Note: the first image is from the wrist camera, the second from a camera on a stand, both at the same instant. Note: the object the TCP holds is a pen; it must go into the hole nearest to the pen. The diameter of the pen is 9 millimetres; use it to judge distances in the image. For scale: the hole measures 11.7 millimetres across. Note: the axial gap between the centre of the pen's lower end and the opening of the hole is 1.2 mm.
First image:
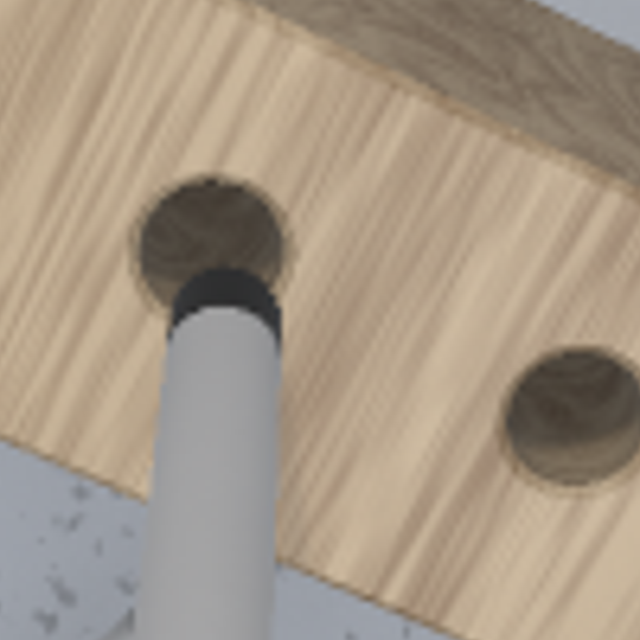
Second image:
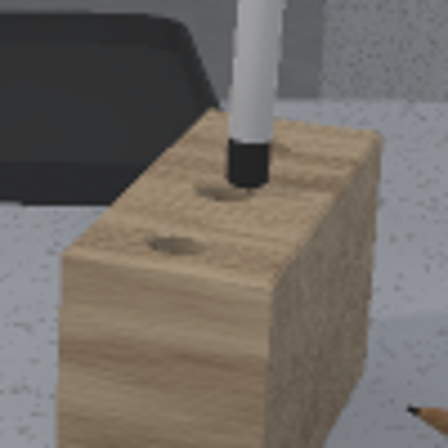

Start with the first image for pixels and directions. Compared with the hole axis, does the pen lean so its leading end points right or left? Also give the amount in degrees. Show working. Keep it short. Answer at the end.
Leading end at [225, 316]
50 mm back along its center line: [207, 566]
If it were straight, that would be at [243, 556]
The difference has a component of 35.6 px left
At about 14.99 px/mm, that's 35.6 / 14.99 = 2.4 mm
Its rear end leans asin(2.4 / 50) = 3° that way, so its leading end points right
Final answer: 3 degrees right
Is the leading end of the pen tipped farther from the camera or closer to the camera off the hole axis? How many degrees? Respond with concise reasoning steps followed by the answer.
If it were straight, the pen would be seen about 19° from end-on
It's seen about 19° from end-on
Its rear end leans 19 - 19 = 0°
Final answer: 0 degrees
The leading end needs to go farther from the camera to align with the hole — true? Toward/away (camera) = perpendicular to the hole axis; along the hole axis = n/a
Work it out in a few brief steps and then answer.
The first image: leading end at [225, 316], hole at [211, 255]
The second image: leading end at [246, 183], hole at [224, 190]
Let g be the gap along the axis, d the offset away from the first image's camera, and s the offset to the right in the first image
s ≈ 0.8 mm
In the first image it looks 4.9 mm out along the axis: 0.3 g + 0.95 d = 4.9
In the second image it looks 1.8 mm out along the axis: 0.94 g + 0.09 d + 0.32 s = 1.8
Solving: g = 1.2 mm, d = 4.8 mm
Final answer: No
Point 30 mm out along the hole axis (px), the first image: [219, 383]
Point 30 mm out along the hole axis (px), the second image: [231, 50]
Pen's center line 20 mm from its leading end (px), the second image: [253, 92]
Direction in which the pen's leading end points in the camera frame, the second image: [-0.02, 0.95, 0.33]
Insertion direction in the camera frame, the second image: [0.00, 0.96, 0.28]
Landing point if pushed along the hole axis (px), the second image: [246, 188]
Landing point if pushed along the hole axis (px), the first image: [225, 311]
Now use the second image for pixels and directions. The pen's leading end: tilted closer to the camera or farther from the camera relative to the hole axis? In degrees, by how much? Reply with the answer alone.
2 degrees farther
